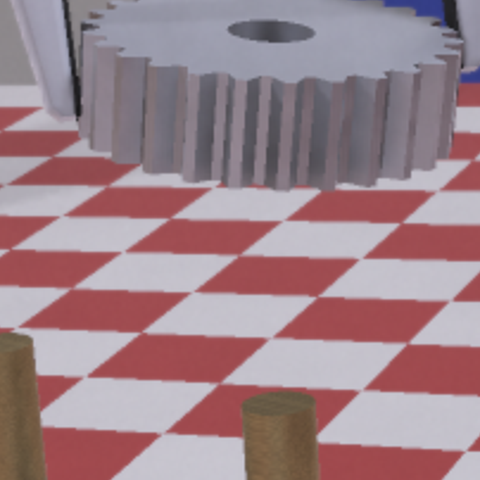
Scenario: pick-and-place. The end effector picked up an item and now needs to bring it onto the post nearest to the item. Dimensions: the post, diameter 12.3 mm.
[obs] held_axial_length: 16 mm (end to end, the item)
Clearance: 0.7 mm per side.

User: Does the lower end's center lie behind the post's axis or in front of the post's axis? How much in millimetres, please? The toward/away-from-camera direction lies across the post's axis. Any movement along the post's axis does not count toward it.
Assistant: 2 mm in front

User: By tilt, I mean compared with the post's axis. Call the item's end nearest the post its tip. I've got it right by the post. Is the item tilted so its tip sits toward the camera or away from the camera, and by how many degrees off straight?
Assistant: Tip away from the camera, 3.3°

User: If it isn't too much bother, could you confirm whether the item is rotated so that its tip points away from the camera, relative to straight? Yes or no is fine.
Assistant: Yes

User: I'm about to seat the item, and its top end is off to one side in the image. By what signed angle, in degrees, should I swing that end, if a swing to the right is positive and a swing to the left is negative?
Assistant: -7.4°

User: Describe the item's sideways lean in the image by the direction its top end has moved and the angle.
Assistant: Right, 7.4°
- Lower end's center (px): [263, 134]
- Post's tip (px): [278, 403]
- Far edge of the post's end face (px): [277, 391]
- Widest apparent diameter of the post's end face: 74 px
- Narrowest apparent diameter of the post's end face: 24 px
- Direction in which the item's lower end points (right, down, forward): [-0.03, 0.87, 0.49]
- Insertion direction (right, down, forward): [0.10, 0.90, 0.43]
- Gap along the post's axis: 45 mm
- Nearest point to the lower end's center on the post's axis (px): [262, 132]
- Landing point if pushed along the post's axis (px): [279, 406]
